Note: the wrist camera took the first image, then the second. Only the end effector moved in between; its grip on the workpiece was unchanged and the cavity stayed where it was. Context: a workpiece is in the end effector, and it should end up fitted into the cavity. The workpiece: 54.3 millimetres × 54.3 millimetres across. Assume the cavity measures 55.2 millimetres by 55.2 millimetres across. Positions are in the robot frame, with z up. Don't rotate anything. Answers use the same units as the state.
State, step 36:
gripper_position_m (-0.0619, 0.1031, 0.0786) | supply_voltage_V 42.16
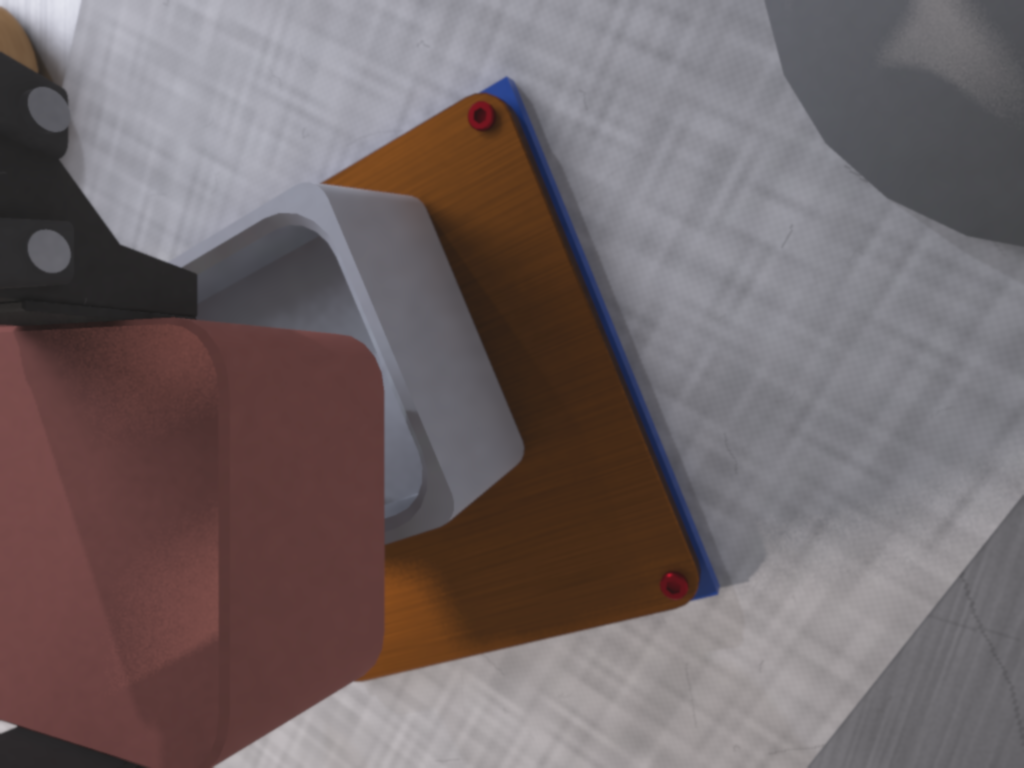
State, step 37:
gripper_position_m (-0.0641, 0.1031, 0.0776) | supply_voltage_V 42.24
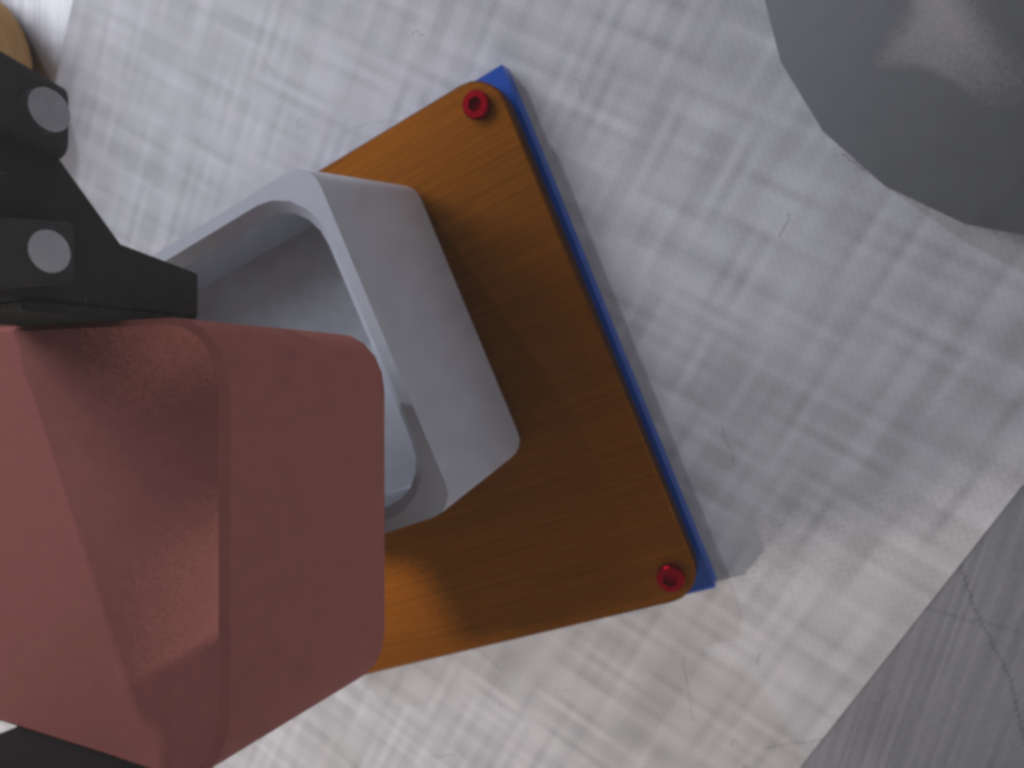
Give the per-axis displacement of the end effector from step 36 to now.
(-0.0022, 0.0000, -0.0010)
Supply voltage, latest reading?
42.24 V
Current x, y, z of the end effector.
(-0.0641, 0.1031, 0.0776)
